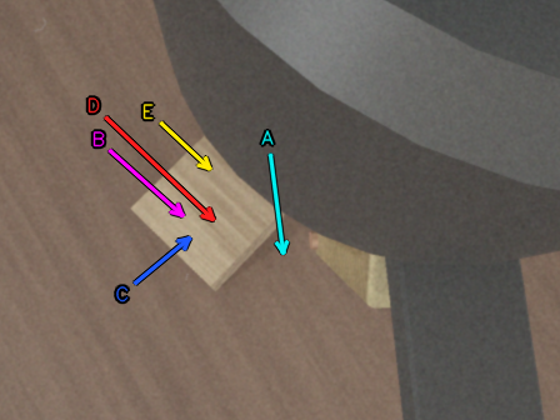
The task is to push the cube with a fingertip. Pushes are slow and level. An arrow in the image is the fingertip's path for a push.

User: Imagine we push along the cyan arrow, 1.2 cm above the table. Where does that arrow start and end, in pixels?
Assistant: From (270, 155) to (283, 252)

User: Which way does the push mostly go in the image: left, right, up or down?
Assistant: down

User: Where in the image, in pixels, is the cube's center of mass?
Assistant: (212, 217)

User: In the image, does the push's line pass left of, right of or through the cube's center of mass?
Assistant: Right of it

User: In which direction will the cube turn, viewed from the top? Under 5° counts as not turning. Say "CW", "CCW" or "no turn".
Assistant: CW
